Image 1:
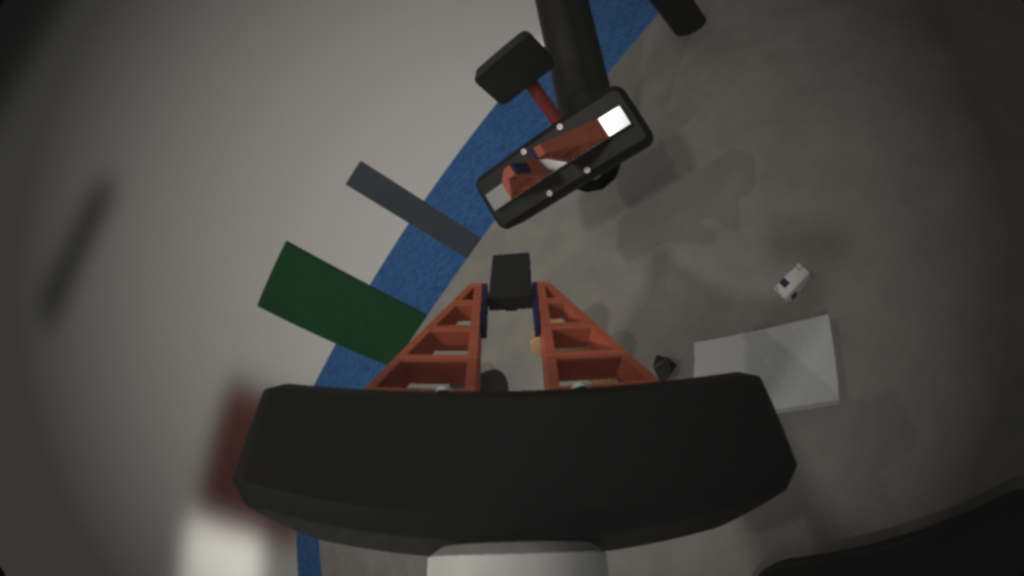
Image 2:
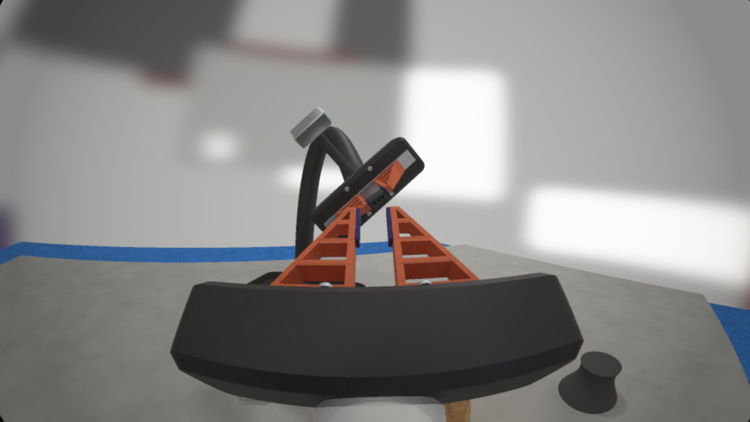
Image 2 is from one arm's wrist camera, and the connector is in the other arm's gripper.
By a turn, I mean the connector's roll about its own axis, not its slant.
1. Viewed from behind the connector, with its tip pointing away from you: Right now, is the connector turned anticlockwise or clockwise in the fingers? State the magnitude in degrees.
anticlockwise, 6 degrees

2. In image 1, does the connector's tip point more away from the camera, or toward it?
away

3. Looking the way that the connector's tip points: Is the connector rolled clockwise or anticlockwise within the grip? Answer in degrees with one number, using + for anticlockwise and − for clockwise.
6
